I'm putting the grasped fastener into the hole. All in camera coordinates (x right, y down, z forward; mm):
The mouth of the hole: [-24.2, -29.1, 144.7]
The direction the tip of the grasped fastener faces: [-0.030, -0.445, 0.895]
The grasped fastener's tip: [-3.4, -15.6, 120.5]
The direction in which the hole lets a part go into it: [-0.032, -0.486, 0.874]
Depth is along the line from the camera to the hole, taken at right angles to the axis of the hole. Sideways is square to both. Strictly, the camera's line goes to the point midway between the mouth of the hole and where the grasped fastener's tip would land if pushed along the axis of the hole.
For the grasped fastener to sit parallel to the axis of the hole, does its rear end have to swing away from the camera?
yes
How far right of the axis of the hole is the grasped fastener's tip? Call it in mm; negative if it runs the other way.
19.5
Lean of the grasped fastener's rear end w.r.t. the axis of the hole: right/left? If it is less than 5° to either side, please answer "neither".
neither
